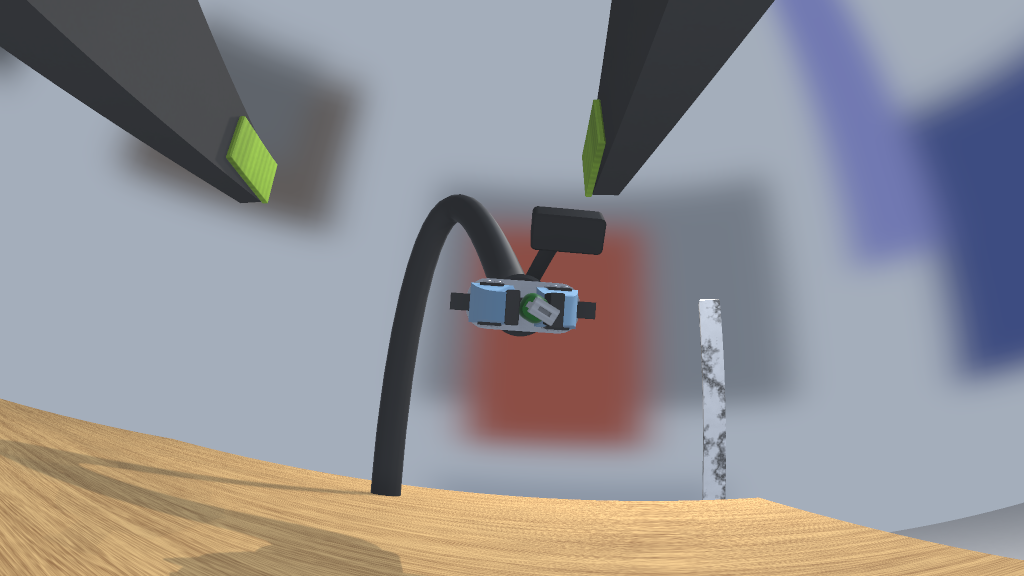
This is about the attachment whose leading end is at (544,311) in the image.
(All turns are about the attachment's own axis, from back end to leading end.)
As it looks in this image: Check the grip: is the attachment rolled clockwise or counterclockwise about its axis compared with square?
clockwise
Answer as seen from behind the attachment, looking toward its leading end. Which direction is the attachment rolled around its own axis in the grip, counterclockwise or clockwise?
counterclockwise
